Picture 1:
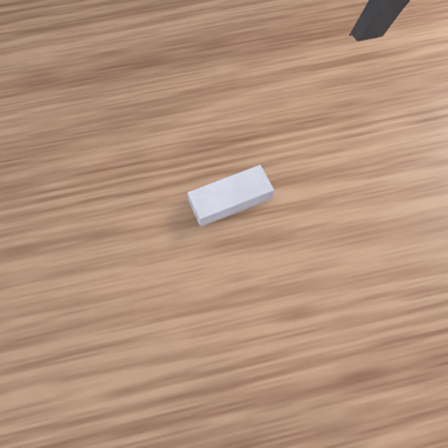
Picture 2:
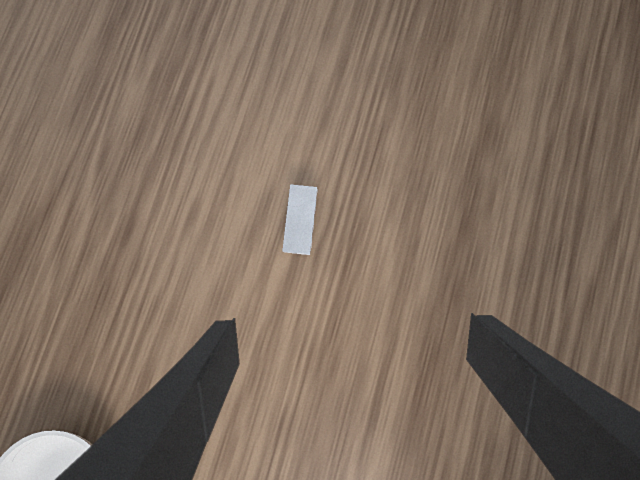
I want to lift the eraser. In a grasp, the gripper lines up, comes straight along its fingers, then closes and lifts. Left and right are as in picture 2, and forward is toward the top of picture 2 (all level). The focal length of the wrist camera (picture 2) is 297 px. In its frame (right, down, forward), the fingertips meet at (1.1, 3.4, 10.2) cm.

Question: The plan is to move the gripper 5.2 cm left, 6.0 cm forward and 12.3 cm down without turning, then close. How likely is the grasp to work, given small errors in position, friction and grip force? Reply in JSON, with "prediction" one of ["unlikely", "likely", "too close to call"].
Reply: {"prediction": "too close to call"}

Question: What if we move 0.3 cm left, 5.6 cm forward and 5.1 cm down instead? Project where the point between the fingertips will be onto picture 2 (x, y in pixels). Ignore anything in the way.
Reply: (335, 209)

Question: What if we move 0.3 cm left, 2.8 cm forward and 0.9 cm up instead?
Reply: (346, 254)
